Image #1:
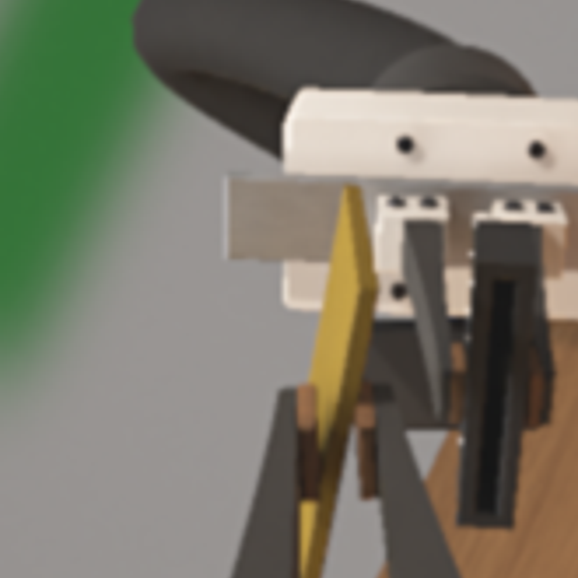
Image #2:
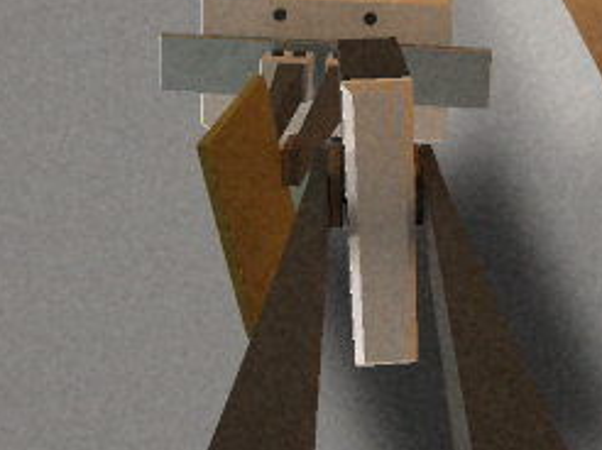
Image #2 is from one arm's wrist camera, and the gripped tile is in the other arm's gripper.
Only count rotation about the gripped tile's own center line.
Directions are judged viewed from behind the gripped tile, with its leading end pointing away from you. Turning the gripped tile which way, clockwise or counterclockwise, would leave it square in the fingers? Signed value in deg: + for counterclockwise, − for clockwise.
+13

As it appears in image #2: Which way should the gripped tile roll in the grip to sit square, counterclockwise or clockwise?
Clockwise

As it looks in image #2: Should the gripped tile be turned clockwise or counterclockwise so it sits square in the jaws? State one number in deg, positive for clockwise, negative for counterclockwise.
+13

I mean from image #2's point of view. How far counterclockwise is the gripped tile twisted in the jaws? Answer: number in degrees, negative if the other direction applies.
+13
